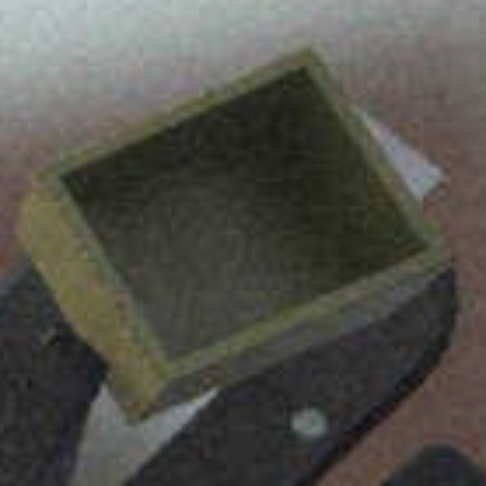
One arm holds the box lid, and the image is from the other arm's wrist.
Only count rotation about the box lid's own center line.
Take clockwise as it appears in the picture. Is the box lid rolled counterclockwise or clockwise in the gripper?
Clockwise
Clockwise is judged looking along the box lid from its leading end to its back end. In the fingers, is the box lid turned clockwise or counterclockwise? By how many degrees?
19° clockwise
